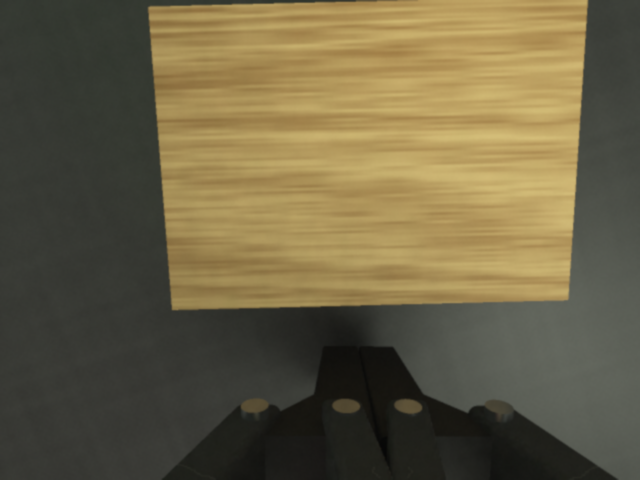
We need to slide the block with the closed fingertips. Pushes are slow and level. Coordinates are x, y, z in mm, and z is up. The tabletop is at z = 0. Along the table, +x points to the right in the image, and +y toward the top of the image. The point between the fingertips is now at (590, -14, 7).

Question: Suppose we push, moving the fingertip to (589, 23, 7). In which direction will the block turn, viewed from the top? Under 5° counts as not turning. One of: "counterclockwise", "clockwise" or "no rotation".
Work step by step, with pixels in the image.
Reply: The push goes from (357, 376) to (354, 223).
In the image, it goes mostly up.
The center of mass is at (357, 162). Projected to the push's height, it's at (351, 163).
The push's line passes through the center of mass.
Pushing up, through the center of mass, slides it with almost no turn.
Answer: no rotation

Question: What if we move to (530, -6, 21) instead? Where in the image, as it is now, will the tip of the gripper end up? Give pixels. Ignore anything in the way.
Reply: (73, 369)

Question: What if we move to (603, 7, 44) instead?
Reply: (463, 357)

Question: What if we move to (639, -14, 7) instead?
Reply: (558, 376)

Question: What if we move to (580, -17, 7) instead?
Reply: (314, 386)
